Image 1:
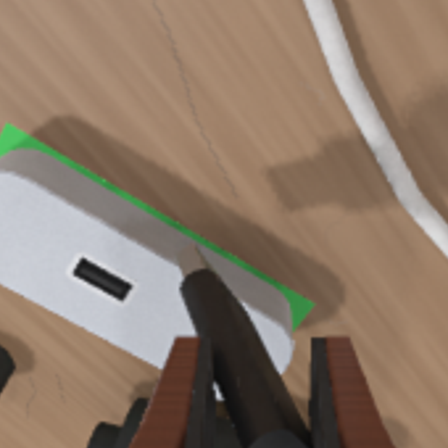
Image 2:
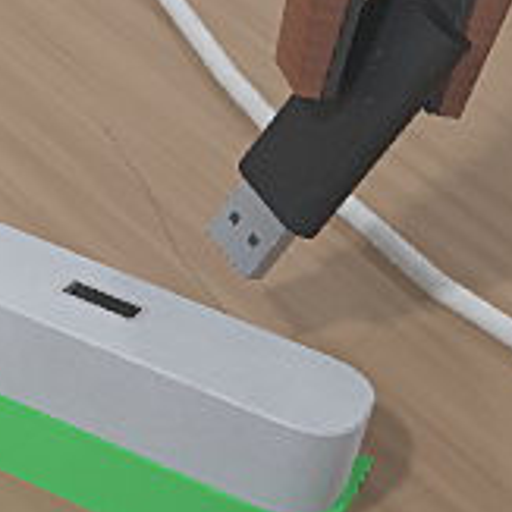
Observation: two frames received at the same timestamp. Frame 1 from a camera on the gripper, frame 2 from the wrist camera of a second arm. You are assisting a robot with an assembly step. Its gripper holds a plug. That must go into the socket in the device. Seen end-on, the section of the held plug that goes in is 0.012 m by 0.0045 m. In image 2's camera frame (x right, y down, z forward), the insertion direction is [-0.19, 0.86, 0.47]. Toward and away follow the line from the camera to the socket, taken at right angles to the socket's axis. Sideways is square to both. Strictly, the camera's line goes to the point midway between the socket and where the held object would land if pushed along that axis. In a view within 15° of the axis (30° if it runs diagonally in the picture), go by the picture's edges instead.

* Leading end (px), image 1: (198, 267)
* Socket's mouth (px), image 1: (102, 279)
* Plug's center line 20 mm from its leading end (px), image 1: (227, 329)
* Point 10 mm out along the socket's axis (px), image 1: (91, 302)
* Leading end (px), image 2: (232, 254)
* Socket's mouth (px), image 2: (102, 300)
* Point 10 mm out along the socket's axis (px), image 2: (116, 245)
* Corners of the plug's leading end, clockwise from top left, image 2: (203, 228), (220, 229), (261, 280), (244, 280)
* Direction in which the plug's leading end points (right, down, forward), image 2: [-0.51, 0.71, 0.49]
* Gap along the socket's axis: 7.5 mm
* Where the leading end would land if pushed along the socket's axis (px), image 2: (220, 294)
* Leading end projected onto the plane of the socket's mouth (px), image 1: (202, 251)

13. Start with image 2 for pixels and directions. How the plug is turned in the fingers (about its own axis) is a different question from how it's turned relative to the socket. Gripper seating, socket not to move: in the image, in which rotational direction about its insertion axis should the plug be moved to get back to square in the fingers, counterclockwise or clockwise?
Clockwise

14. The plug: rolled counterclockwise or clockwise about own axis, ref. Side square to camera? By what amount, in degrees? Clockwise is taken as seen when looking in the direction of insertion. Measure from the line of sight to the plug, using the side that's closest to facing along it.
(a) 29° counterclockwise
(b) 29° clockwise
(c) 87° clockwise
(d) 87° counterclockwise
b

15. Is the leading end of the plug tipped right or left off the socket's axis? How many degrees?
20° left

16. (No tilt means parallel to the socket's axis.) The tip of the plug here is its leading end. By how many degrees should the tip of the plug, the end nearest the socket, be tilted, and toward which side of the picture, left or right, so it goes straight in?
20° to the right

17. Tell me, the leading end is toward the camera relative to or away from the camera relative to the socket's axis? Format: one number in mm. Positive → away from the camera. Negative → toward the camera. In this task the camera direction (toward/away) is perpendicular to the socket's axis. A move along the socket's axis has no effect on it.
13.0

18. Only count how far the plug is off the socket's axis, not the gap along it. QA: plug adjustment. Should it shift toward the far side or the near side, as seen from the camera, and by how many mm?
Near side, 13.0 mm

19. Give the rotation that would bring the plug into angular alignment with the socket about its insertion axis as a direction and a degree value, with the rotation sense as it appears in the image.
anticlockwise 26 deg
